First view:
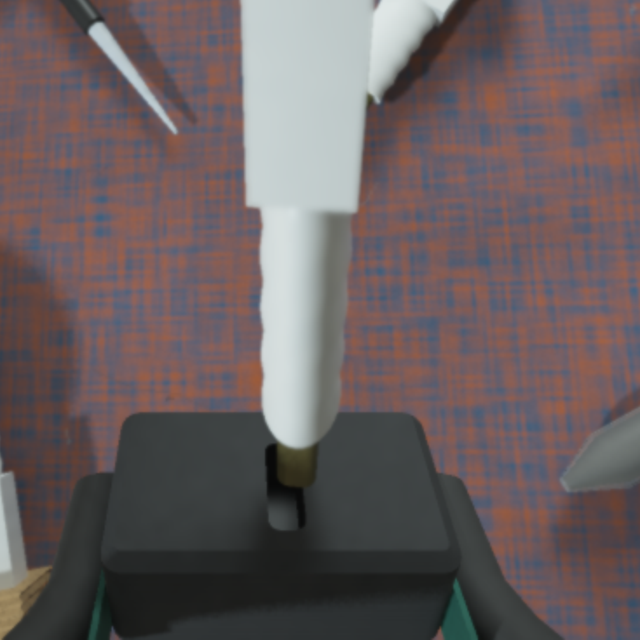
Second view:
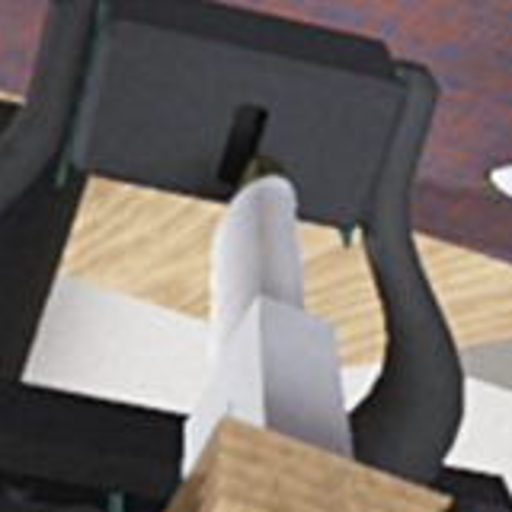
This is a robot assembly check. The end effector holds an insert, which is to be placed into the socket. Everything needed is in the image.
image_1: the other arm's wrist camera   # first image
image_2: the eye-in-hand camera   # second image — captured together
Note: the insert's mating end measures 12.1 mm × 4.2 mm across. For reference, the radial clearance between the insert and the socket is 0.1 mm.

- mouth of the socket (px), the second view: x=242, y=145
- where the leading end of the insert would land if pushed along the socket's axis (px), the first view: x=295, y=496
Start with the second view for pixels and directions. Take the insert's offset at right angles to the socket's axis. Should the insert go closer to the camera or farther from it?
Closer
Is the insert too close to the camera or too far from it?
Too far
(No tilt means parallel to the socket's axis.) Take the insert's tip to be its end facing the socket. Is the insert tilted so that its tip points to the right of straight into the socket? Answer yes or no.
yes
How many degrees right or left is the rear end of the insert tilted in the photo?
2° left.
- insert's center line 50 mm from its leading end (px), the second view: x=262, y=469
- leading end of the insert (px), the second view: x=251, y=194
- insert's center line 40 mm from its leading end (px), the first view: x=310, y=117
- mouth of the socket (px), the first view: x=284, y=484
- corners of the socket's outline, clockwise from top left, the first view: x=264, y=443, x=298, y=443, x=307, y=530, x=269, y=530
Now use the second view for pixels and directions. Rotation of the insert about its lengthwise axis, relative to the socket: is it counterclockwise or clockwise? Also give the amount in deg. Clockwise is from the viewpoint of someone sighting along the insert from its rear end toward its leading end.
clockwise, 10°
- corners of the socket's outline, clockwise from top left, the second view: x=238, y=100, x=271, y=108, x=246, y=188, x=214, y=181
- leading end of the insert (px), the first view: x=299, y=443
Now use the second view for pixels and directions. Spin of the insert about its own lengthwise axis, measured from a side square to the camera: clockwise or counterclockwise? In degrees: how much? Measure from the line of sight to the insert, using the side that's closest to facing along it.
clockwise, 27°
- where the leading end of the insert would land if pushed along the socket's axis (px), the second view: x=247, y=158
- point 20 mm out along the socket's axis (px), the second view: x=250, y=223
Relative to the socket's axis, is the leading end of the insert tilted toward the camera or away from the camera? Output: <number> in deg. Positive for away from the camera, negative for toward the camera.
+1
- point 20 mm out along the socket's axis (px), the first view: x=293, y=365
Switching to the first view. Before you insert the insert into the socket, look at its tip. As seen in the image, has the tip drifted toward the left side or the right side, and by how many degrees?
The right side, 2 degrees
